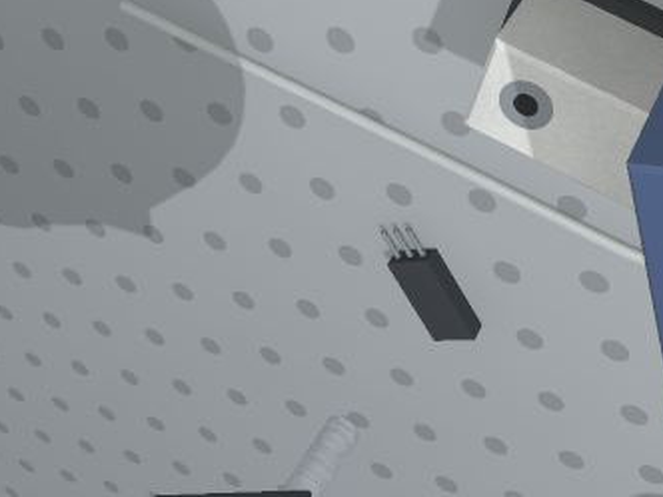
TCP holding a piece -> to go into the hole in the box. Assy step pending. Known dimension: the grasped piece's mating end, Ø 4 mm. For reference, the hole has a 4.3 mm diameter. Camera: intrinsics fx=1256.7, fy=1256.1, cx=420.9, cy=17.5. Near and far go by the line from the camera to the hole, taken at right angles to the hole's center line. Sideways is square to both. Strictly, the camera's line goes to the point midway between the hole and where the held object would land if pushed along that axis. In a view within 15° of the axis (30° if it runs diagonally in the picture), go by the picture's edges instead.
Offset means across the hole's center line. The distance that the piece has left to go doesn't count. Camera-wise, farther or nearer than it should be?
Nearer
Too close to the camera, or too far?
Too close.
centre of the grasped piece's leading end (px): [345, 425]
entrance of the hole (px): [525, 105]
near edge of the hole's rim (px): [531, 96]
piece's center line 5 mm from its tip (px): [323, 459]
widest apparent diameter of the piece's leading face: 26 px
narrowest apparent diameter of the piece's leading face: 15 px
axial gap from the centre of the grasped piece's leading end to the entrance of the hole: 7.6 cm
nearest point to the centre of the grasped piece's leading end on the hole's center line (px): [307, 456]
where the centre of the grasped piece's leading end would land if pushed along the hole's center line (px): [558, 73]
